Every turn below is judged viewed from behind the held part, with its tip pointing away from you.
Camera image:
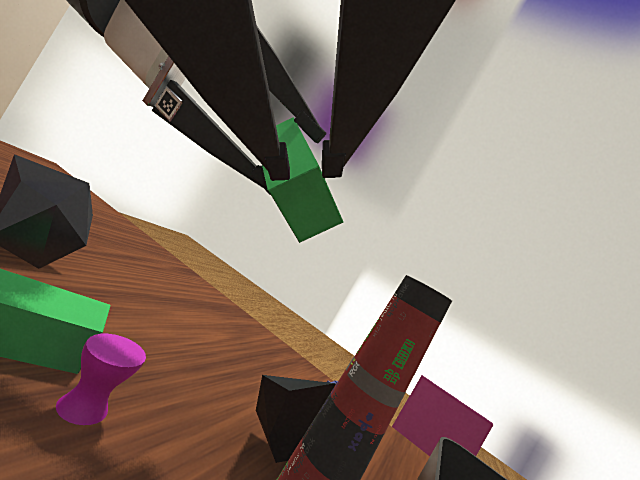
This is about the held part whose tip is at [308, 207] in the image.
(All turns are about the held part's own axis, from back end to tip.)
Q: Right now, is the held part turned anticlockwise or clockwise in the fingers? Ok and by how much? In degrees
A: anticlockwise, 25 degrees
